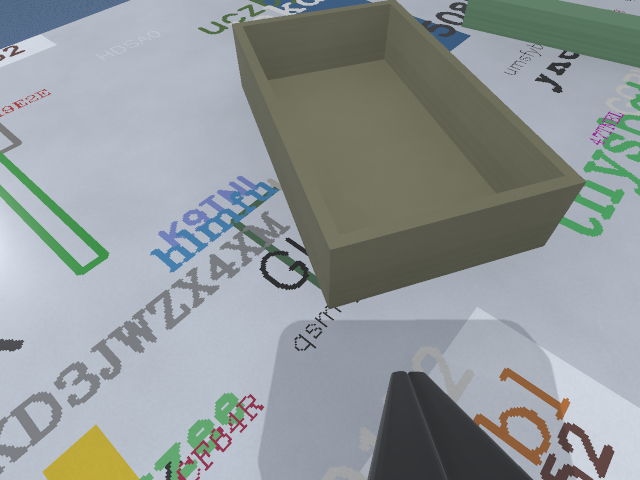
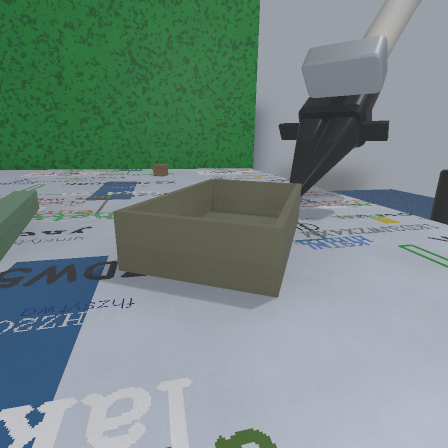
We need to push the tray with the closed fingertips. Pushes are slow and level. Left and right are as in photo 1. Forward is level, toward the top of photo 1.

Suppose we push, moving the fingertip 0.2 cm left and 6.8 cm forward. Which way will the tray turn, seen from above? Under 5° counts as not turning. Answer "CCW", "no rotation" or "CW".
no rotation
